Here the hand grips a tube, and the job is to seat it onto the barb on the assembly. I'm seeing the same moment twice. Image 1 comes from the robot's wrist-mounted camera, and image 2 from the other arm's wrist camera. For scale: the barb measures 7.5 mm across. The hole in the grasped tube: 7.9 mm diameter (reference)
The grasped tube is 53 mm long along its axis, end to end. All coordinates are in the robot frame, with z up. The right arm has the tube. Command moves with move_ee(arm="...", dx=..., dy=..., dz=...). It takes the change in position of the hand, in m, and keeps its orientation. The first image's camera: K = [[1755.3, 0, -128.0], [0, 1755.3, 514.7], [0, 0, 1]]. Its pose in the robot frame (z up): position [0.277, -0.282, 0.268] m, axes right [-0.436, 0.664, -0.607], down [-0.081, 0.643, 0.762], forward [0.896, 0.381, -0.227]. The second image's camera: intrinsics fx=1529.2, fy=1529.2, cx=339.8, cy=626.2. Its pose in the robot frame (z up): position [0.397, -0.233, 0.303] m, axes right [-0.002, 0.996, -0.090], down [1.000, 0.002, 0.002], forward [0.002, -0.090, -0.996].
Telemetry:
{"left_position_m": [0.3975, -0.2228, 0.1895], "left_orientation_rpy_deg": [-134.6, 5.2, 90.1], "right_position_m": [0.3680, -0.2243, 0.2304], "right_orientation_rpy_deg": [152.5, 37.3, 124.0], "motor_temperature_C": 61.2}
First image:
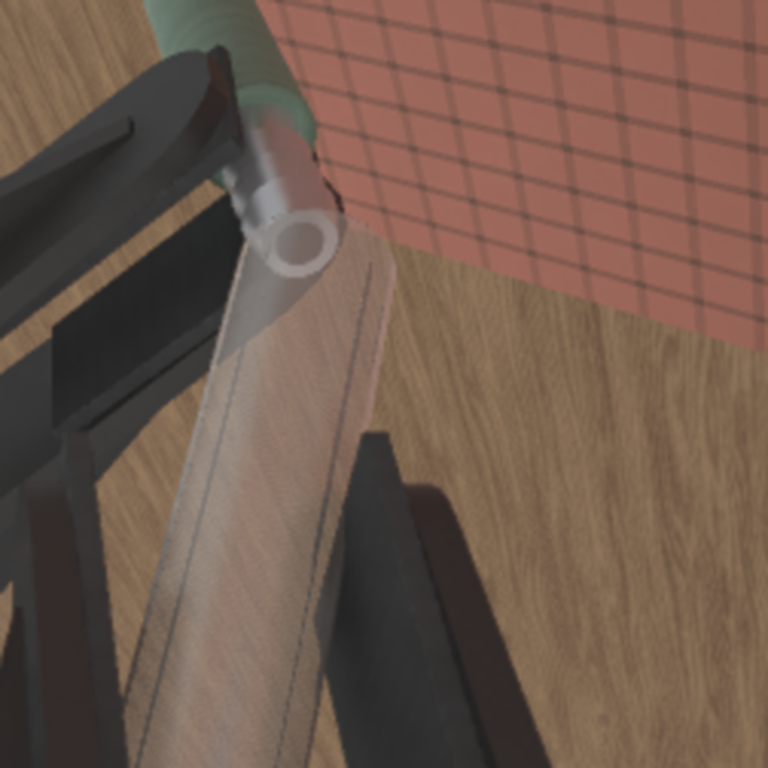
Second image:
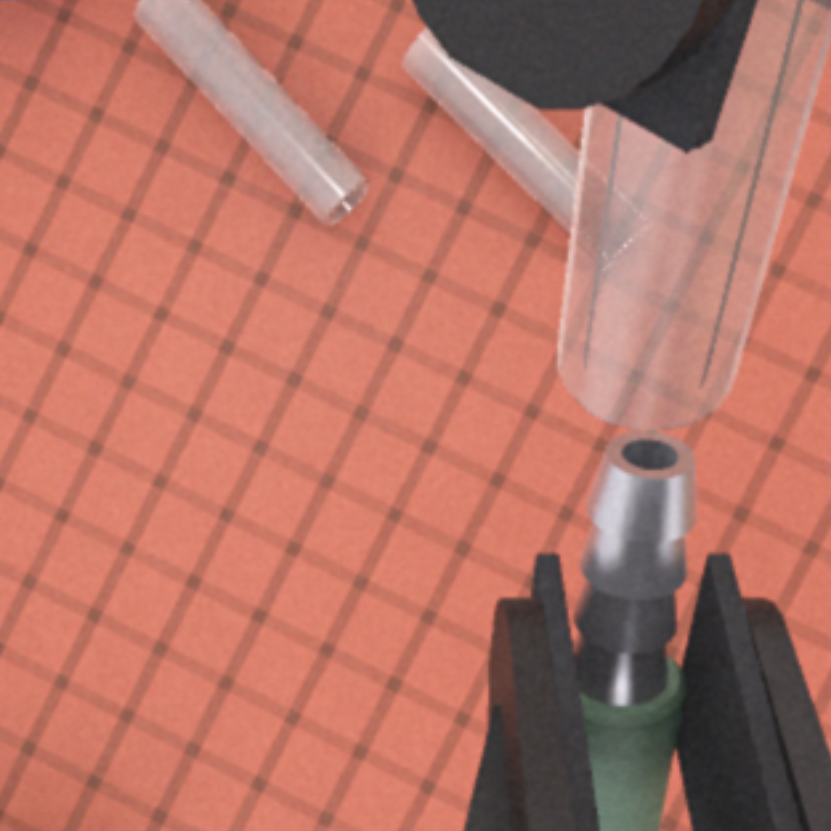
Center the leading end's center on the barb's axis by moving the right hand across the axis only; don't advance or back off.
move_ee(arm="right", dx=0.0005, dy=0.0010, dz=0.0005)
